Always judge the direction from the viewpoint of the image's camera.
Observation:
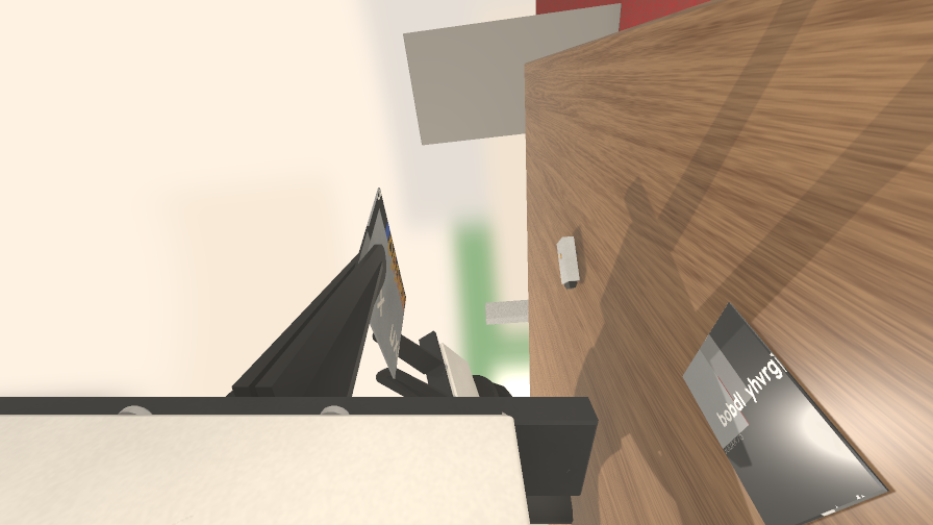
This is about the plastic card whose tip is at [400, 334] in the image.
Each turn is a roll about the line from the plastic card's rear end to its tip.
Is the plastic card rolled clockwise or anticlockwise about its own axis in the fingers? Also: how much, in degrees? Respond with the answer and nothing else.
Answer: 1 deg anticlockwise
